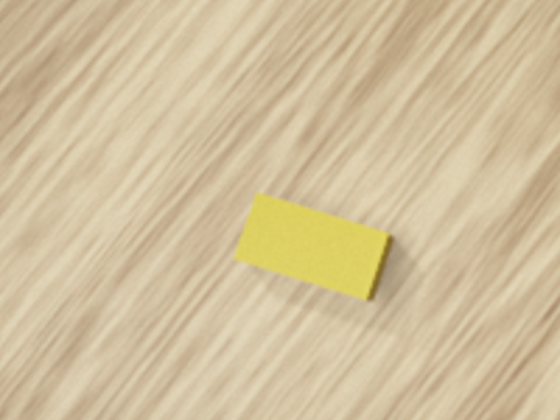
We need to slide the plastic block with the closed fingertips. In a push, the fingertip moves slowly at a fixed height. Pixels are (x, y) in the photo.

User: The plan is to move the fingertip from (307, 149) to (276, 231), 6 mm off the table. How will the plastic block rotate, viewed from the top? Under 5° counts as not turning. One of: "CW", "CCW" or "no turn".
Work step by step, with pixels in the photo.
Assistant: In the photo, it goes mostly down.
The center of mass is at (316, 248).
The push's line passes left of the center of mass.
Pushing down, left of the center of mass, turns it counterclockwise.
Answer: CCW
